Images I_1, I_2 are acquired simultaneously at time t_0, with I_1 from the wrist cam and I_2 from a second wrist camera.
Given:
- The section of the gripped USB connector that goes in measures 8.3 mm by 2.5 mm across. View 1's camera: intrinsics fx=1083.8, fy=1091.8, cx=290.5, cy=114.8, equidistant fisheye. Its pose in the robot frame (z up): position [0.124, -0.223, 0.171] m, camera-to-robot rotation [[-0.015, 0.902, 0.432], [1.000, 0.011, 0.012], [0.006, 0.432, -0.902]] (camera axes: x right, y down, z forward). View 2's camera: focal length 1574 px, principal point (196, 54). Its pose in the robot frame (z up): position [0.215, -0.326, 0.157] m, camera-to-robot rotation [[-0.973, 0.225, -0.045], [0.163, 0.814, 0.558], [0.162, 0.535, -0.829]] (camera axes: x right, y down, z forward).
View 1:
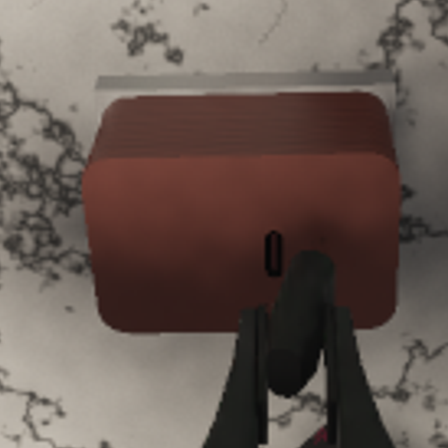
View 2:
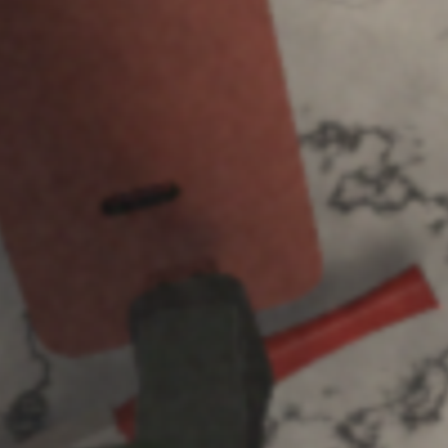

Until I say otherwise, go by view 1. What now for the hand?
Tilt the gripped USB connector's rear end 11.9° to the right, pivoting on its tip. Shift the gripped USB connector 7 mm to the left and 2 mm away from the viewer. Then slide it straight in.
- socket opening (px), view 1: (274, 254)
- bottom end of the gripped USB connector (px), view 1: (321, 259)
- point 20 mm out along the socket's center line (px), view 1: (273, 332)
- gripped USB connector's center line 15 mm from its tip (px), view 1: (303, 315)
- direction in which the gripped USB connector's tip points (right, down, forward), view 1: [0.20, -0.41, 0.89]
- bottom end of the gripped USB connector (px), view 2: (178, 273)
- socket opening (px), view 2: (140, 199)
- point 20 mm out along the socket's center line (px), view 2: (168, 330)
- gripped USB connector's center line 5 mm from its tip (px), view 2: (184, 297)
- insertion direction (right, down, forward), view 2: [-0.16, -0.54, 0.83]
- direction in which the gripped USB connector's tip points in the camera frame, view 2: [-0.13, -0.35, 0.93]
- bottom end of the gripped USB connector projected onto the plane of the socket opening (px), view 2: (172, 247)
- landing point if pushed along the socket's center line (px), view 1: (321, 243)
